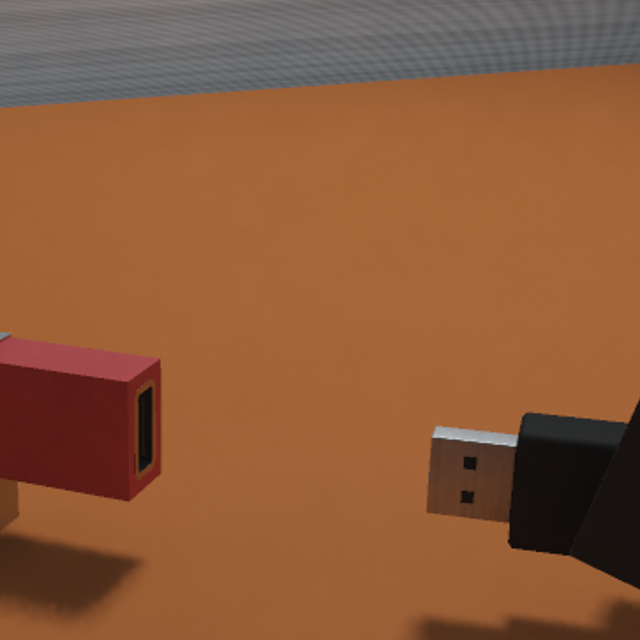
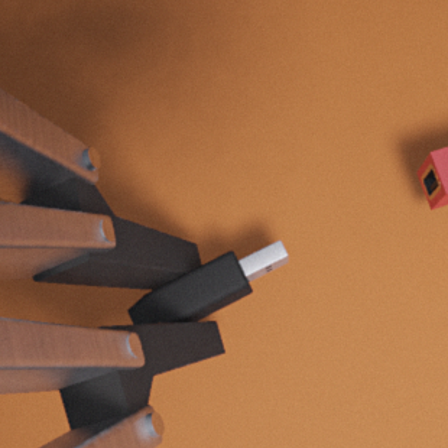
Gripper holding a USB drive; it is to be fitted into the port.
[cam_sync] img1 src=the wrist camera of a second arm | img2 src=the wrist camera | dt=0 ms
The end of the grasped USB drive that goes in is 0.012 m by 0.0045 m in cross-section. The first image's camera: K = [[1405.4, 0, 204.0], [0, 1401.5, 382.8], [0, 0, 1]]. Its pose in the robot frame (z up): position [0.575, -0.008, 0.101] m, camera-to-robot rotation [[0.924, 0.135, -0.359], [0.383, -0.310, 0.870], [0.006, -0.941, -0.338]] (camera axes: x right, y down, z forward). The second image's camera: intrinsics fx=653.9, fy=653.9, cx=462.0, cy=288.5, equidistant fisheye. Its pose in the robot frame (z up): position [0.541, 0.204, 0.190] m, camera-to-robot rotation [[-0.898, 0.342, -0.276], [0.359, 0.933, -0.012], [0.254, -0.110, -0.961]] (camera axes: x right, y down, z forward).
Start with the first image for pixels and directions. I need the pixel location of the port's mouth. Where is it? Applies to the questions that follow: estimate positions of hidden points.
(145, 429)
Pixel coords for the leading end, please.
(430, 469)
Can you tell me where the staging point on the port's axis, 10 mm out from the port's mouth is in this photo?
(206, 439)
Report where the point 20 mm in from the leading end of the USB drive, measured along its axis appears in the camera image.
(573, 486)
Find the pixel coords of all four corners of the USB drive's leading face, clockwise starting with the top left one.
(435, 425), (429, 501), (425, 513), (431, 436)
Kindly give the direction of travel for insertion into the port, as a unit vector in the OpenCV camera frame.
[-0.92, -0.14, 0.36]
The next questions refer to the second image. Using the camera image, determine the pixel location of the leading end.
(284, 251)
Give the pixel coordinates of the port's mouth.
(430, 182)
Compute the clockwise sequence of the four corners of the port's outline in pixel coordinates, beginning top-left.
(432, 167), (439, 185), (429, 197), (422, 180)
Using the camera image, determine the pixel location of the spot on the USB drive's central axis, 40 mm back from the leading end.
(149, 320)
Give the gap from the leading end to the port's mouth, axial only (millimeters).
43.1 mm
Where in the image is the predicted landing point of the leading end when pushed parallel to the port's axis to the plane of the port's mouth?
(435, 199)
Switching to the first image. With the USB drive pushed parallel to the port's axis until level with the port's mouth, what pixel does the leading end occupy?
(157, 425)
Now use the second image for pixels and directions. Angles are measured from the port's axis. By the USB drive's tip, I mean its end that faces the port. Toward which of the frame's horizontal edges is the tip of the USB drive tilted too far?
Toward the top edge
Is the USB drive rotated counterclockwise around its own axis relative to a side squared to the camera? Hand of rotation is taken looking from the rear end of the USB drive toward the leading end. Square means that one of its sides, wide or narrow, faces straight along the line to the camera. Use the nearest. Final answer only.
yes
